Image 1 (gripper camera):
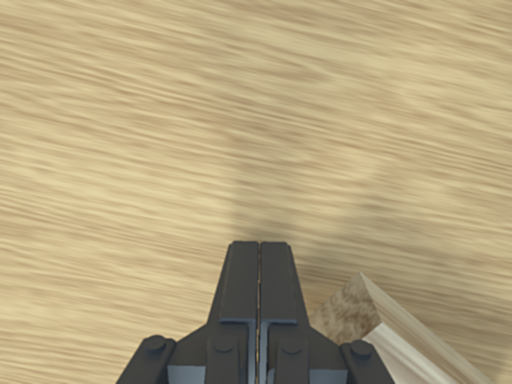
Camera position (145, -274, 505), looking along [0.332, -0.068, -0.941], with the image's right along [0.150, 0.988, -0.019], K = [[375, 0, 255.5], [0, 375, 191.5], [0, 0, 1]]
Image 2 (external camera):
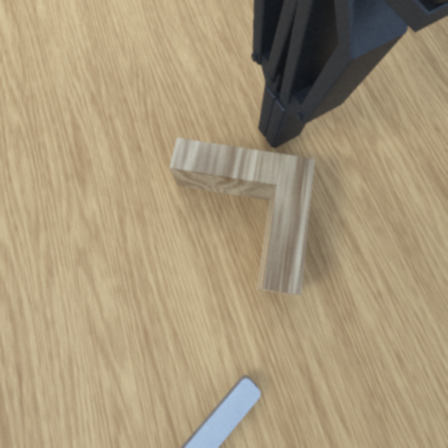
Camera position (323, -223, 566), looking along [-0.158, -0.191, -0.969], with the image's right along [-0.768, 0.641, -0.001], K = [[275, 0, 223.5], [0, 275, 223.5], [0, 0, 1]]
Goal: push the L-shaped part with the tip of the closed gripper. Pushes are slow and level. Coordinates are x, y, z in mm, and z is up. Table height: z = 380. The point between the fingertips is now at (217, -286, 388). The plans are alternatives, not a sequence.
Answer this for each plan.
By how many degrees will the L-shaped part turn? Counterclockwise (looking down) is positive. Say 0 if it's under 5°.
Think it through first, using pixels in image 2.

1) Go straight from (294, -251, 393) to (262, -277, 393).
Center of mass: (257, 200)
Path: (231, 229) to (242, 171)
Looking along the push, its line passes 14 mm left of the center of mass.
Pushing on the left turns it clockwise.
Answer: -19

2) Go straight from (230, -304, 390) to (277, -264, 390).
Center of mass: (257, 200)
Path: (250, 122) to (236, 200)
Looking along the push, its line passes 14 mm right of the center of mass.
Pushing on the right turns it counterclockwise.
Answer: 29

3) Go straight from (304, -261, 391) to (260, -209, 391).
Center of mass: (257, 200)
Path: (208, 228) to (312, 245)
Looking along the push, its line passes 23 mm right of the center of mass.
Pushing on the right turns it counterclockwise.
Answer: 37
